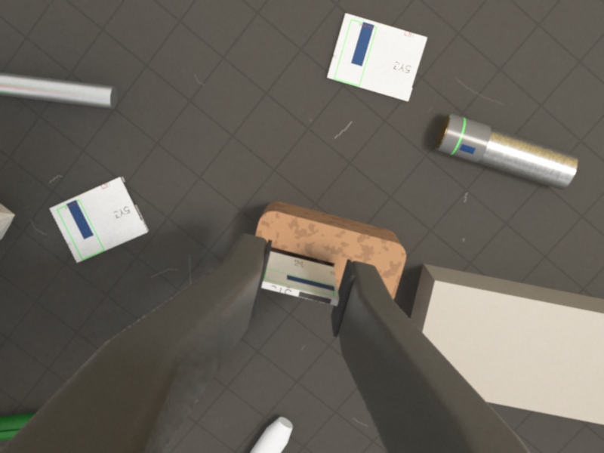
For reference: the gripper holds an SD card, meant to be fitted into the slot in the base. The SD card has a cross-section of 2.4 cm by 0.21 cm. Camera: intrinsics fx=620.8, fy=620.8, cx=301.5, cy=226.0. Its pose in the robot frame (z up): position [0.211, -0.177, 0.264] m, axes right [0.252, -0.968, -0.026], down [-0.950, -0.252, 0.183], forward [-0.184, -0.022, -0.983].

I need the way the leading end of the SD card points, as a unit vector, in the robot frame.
[0.06, 0.04, -1.00]
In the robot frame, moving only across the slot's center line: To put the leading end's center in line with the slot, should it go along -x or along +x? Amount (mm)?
0.2 mm -x
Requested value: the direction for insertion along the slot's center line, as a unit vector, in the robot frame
[0.00, 0.00, -1.00]
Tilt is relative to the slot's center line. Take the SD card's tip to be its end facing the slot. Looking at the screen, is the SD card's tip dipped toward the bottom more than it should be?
No
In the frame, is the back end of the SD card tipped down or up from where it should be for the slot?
down
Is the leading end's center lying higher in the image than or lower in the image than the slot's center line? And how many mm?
0.2 mm higher
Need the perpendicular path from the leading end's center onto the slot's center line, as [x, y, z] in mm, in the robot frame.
[-0.2, 0.0, 0.0]
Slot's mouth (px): [300, 258]
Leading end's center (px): [300, 261]
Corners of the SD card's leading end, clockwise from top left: [268, 250], [334, 266], [332, 272], [266, 256]
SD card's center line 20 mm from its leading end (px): [300, 280]
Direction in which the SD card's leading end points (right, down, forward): [0.00, -0.25, 0.97]
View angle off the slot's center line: 14°
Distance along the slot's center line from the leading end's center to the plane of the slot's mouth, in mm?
Hard to tell when looking along the axis: probably 0 to 18 mm. A side view would help.
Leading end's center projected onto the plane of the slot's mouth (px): [300, 258]
